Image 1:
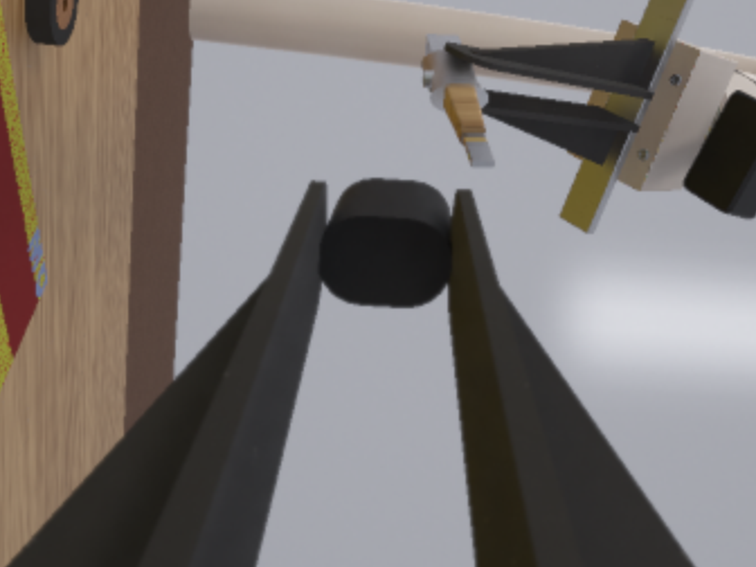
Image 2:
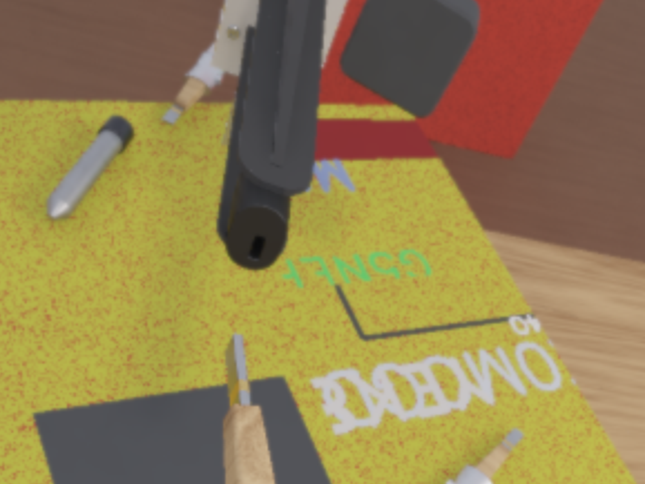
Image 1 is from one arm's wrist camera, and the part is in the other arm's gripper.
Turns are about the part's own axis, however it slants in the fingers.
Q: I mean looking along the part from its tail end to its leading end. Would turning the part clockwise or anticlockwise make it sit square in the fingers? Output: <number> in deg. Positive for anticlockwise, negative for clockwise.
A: 18
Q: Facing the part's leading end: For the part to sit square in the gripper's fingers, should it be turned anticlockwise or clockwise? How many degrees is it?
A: clockwise, 18°
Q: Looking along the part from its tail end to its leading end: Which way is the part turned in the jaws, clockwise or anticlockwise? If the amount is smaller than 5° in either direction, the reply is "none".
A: clockwise
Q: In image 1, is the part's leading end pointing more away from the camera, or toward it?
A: toward
